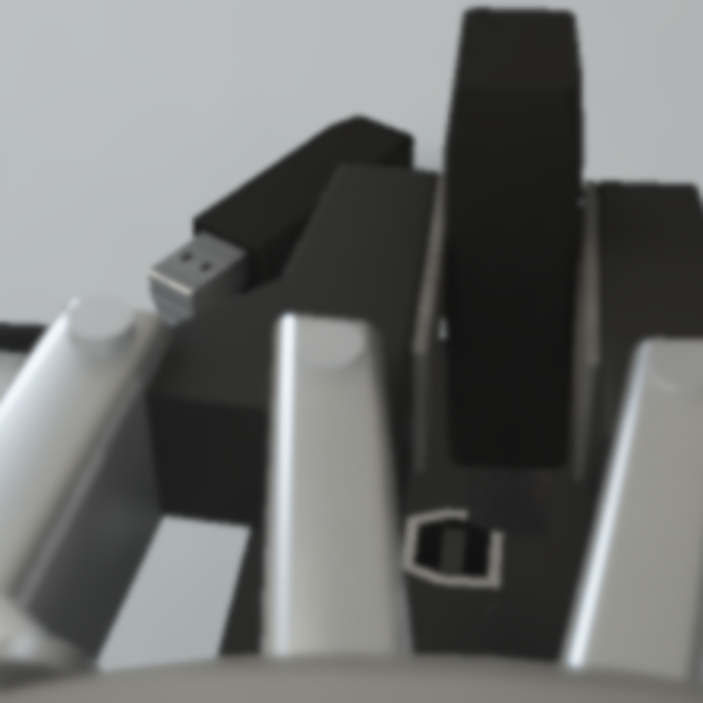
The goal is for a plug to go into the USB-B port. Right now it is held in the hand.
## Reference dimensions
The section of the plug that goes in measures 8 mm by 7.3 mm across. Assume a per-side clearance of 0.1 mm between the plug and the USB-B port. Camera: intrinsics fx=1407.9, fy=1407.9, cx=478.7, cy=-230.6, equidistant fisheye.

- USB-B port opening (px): (452, 546)
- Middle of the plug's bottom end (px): (508, 503)
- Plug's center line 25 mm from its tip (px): (512, 308)
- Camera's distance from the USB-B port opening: 14.7 cm
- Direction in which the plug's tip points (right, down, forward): [0.00, 0.94, 0.33]
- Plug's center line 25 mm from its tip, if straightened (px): (522, 302)
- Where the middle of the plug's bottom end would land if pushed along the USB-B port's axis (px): (502, 577)
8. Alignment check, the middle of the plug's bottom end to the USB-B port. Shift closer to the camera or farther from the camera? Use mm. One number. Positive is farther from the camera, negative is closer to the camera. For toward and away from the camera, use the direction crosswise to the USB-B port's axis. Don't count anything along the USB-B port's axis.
+3.8
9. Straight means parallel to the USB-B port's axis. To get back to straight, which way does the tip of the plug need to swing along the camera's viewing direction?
Toward the camera
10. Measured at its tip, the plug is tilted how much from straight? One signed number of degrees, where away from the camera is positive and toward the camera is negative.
+2°
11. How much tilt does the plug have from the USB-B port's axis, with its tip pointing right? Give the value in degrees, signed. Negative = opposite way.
+2
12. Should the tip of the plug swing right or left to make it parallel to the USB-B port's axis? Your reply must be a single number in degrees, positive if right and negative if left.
-2
